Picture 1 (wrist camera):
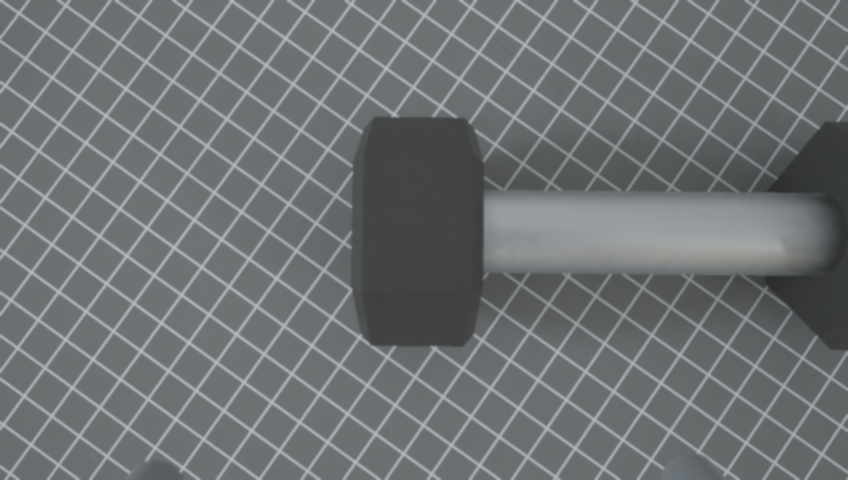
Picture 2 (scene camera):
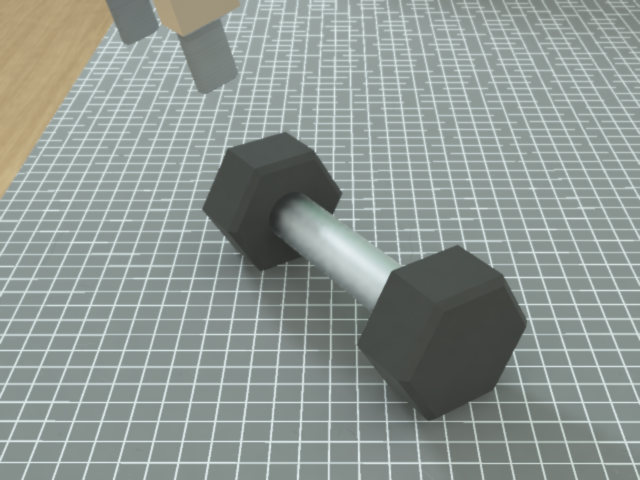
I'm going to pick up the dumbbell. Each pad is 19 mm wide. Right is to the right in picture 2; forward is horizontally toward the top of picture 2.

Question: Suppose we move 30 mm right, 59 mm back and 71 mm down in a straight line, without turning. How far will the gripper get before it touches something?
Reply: All the way
